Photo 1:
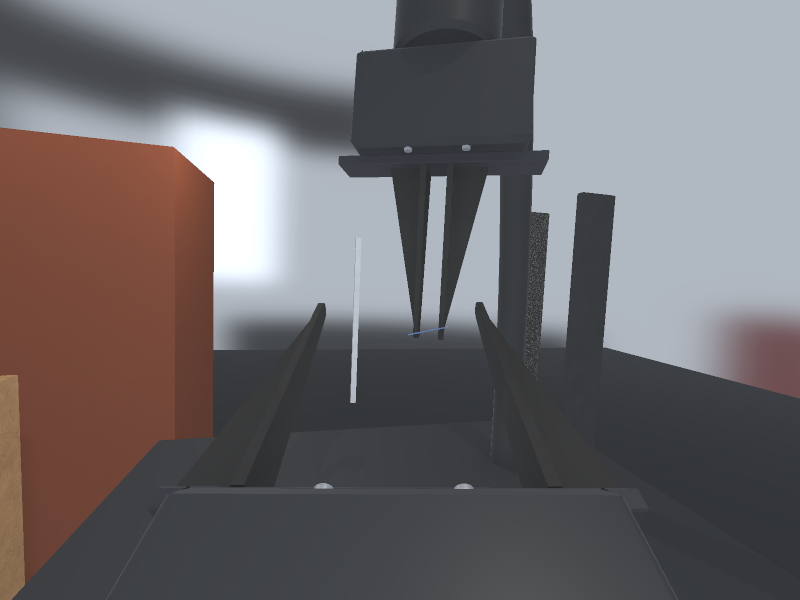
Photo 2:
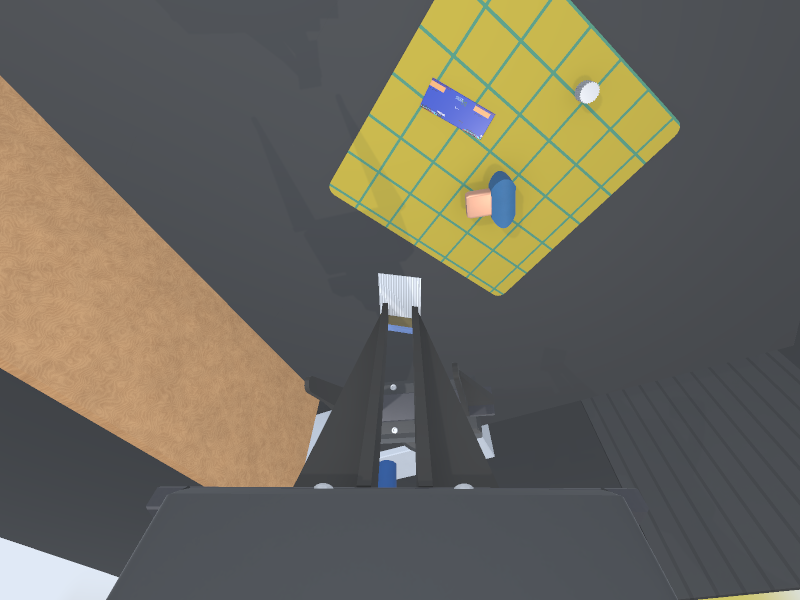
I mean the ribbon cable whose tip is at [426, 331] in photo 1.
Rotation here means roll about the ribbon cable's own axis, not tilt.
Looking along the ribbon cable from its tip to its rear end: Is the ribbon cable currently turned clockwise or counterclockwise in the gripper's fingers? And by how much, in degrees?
Counterclockwise, 15 degrees
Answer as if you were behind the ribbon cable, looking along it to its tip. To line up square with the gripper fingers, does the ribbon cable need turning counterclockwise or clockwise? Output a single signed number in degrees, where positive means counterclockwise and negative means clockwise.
15
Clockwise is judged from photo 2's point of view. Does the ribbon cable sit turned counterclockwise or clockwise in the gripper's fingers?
Clockwise
